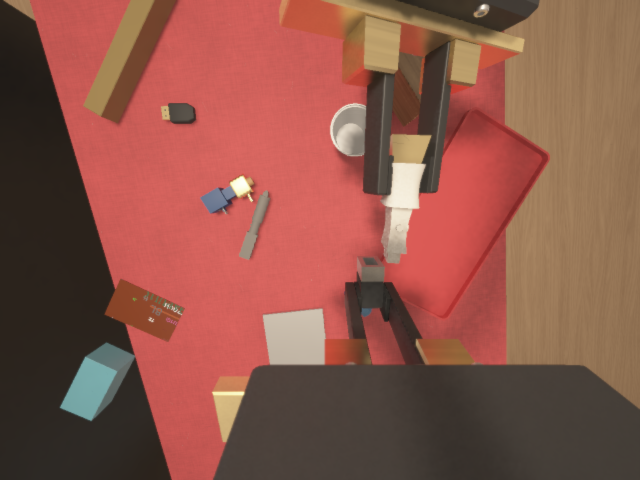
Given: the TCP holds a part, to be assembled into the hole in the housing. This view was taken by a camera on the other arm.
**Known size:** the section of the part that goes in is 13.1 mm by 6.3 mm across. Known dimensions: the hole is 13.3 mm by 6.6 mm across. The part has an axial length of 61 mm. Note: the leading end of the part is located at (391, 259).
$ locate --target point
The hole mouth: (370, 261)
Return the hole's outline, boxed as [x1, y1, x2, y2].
[362, 257, 378, 265]

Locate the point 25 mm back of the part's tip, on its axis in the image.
(396, 213)

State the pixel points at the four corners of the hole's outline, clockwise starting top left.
(362, 257), (373, 257), (378, 265), (366, 265)

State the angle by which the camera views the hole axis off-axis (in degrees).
72

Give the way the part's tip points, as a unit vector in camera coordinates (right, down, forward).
[-0.05, 0.96, 0.26]

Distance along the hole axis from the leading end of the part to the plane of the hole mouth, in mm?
1 mm

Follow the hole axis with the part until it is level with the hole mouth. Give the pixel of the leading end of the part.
(390, 260)

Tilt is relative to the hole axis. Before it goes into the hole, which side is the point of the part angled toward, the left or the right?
It's angled toward the left.

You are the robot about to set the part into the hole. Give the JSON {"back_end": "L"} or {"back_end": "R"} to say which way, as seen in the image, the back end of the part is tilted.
{"back_end": "R"}

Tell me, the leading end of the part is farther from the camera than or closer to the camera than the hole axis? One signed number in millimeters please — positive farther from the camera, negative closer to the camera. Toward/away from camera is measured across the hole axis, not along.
3

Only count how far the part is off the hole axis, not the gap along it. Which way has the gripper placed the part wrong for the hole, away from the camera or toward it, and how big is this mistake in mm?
Away from the camera, 3 mm.

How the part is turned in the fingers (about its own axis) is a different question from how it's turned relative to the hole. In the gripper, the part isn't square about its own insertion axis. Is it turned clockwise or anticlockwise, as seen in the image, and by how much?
clockwise, 27°

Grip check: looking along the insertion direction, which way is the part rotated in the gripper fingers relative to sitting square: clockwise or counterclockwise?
Clockwise
